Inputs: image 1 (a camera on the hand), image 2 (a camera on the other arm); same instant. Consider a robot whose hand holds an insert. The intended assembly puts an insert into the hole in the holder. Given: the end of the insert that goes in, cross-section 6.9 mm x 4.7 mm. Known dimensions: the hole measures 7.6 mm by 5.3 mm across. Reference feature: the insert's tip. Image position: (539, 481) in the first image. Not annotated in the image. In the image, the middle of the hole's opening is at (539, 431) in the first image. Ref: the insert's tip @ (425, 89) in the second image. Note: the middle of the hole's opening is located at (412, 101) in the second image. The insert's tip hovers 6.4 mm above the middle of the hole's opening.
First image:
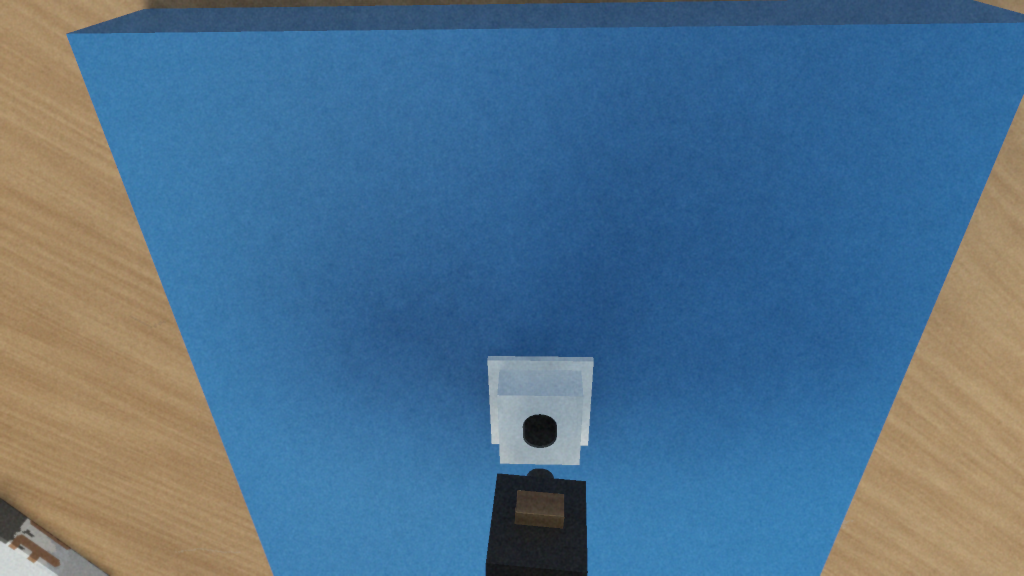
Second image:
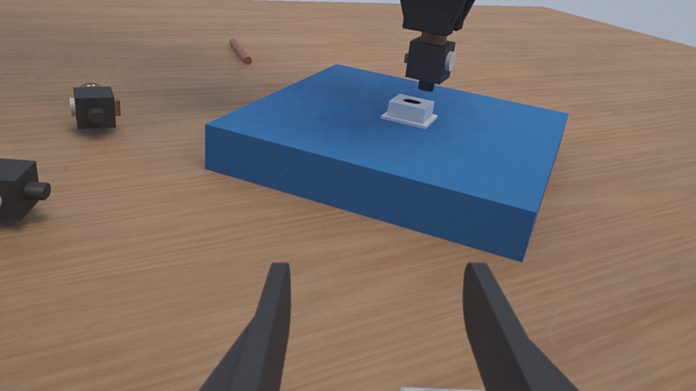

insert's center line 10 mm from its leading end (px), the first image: (537, 534)
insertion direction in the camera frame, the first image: [0.04, -0.54, 0.84]
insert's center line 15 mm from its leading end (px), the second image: (431, 54)
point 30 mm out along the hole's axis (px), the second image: (423, 31)
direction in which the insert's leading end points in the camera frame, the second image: [-0.09, 0.88, 0.47]
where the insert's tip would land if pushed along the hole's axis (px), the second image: (423, 103)
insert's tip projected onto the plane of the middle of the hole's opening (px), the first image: (540, 452)
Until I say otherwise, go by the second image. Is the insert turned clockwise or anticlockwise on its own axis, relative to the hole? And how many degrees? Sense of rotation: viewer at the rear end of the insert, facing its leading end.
3 deg clockwise
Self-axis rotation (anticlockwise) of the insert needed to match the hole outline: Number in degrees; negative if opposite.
3
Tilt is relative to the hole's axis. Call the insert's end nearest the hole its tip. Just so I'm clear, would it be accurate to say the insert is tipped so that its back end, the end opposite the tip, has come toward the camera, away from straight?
Yes
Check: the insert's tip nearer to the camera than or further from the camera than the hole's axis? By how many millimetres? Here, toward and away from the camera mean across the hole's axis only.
1.2 mm nearer
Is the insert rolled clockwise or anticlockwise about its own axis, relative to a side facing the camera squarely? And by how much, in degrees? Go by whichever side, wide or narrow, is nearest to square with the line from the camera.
Can't tell exactly from this view: somewhere between 25 deg clockwise and 4 deg anticlockwise. A closer look or another angle would help.
